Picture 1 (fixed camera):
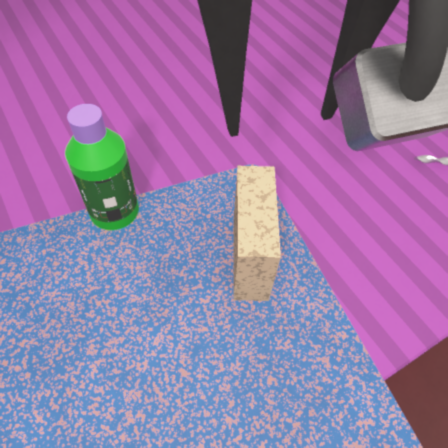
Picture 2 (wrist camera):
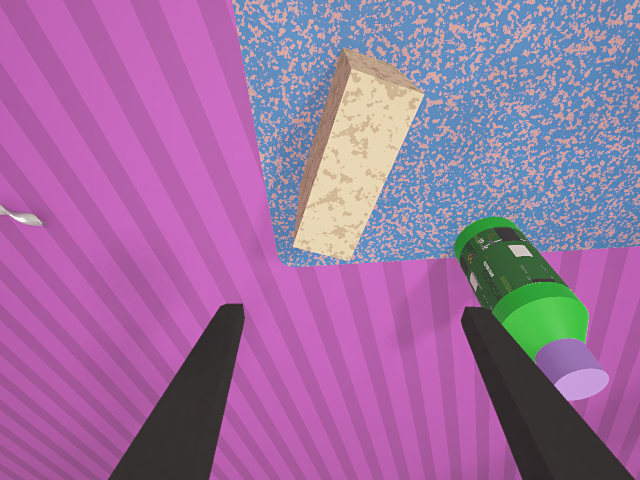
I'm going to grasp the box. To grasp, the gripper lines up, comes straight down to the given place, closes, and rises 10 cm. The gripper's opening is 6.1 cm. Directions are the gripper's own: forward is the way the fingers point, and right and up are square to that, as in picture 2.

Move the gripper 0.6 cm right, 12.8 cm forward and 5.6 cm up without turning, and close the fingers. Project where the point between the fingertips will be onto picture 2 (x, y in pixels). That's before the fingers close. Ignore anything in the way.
(353, 39)

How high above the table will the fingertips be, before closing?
5.2 cm

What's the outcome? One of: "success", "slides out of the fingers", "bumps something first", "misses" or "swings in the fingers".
misses

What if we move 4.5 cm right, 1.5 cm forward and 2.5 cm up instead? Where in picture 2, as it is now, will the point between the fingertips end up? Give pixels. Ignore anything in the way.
(517, 210)

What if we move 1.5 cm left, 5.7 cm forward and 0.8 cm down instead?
(306, 228)

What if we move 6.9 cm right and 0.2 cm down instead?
(597, 319)

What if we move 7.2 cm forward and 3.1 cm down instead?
(338, 252)

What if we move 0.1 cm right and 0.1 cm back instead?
(358, 314)

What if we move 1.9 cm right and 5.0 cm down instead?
(396, 414)

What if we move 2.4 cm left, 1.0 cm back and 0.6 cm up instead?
(261, 322)

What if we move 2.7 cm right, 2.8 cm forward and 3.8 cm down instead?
(409, 331)
